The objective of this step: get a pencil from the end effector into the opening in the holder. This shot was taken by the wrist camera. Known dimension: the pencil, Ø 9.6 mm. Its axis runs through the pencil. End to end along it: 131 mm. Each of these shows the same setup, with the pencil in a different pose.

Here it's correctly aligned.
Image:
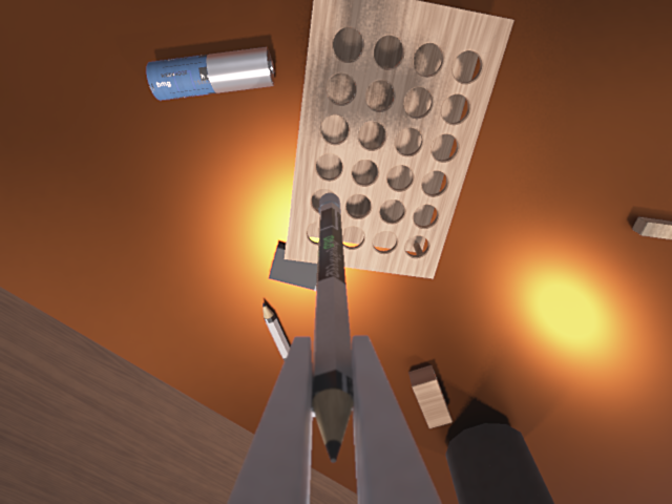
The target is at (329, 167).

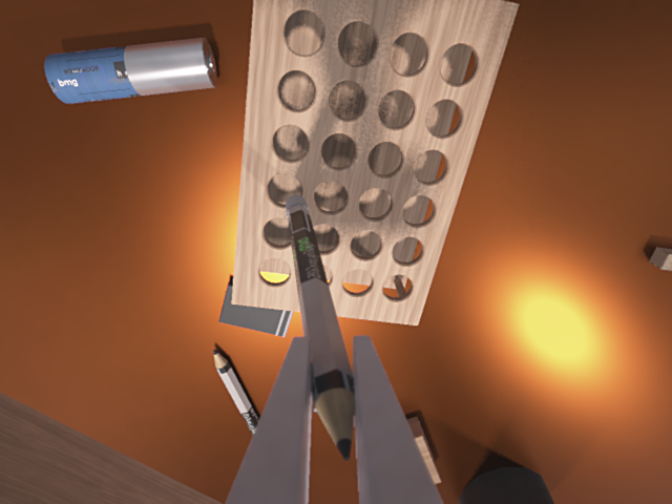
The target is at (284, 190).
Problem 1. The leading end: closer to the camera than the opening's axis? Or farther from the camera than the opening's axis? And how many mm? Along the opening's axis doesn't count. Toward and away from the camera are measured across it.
Farther, 4.1 mm
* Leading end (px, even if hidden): (296, 204)
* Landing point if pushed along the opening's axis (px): (296, 201)
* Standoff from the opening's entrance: 3.9 mm

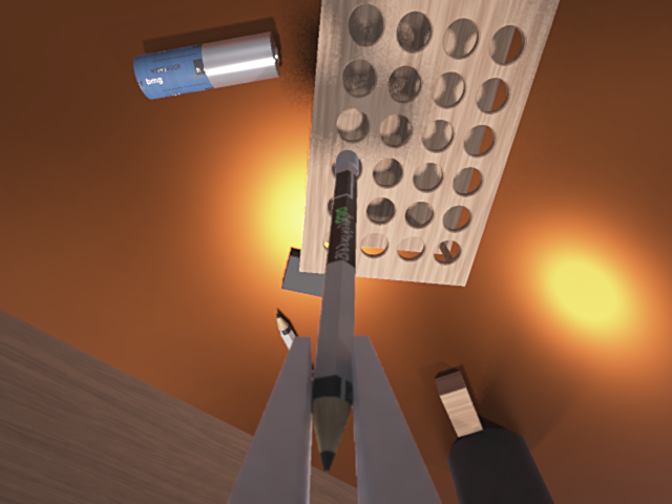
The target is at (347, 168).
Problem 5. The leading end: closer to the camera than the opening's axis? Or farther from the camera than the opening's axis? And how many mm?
Closer, 13.8 mm
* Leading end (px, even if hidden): (347, 159)
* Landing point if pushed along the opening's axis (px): (344, 141)
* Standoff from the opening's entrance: 30.5 mm

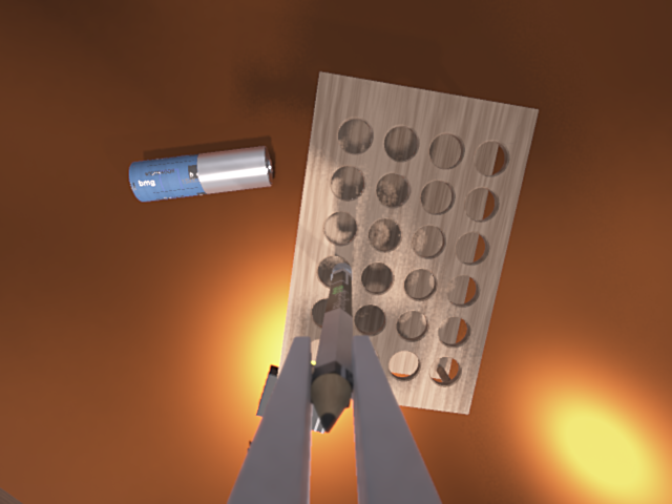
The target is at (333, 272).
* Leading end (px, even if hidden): (342, 272)
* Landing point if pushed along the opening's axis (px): (342, 272)
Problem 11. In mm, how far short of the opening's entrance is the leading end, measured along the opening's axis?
Can't tell exactly when looking along the axis: roughly 0 to 11 mm. A look from the side would help.
